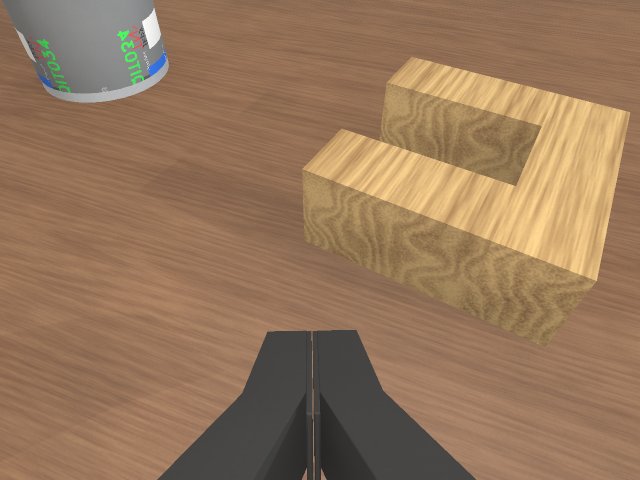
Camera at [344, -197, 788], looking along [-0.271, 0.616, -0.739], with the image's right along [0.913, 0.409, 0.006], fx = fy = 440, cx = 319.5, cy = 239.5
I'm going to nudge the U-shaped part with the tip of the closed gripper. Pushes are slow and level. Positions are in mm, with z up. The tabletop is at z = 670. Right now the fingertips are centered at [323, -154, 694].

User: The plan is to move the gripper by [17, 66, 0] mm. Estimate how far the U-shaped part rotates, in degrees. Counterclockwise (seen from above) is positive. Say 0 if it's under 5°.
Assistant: 0

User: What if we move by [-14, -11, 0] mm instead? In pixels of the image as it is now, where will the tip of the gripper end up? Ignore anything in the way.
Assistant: [233, 377]

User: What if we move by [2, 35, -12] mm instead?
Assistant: [368, 283]
